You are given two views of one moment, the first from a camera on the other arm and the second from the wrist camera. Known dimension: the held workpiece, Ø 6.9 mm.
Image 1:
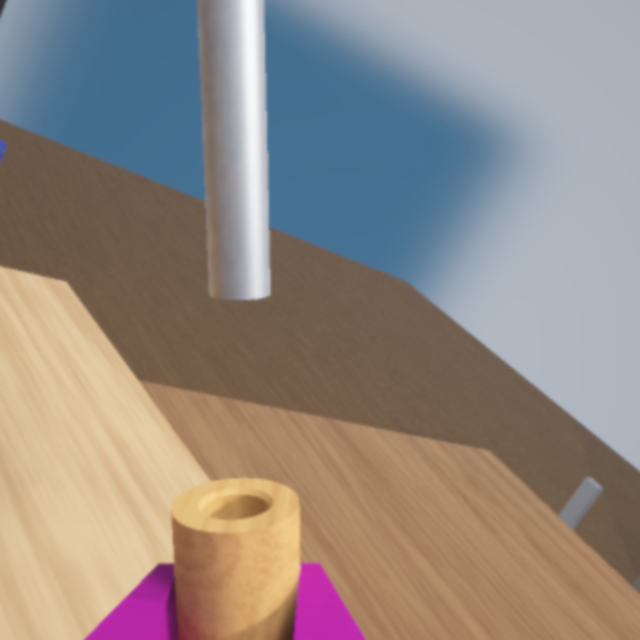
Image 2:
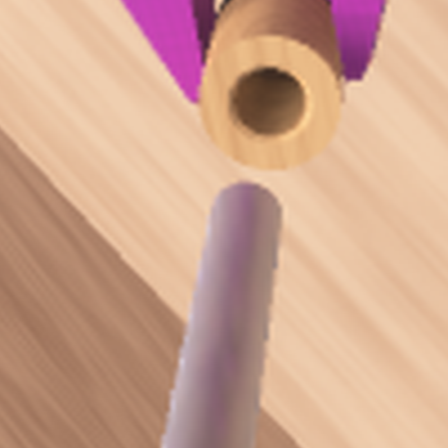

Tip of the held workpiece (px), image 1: (240, 294)
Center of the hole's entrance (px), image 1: (235, 503)
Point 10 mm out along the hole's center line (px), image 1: (232, 424)
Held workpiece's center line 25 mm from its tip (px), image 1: (232, 63)
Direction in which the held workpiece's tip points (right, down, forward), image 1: [0.00, 0.97, 0.24]
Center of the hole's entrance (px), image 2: (270, 104)
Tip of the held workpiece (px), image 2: (246, 215)
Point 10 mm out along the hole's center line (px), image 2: (264, 139)
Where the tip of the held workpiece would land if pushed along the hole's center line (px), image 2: (262, 118)
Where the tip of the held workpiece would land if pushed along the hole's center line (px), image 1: (246, 498)
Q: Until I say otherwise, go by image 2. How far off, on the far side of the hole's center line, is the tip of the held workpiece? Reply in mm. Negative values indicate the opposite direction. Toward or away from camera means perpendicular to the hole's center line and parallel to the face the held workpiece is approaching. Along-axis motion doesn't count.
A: 1.8
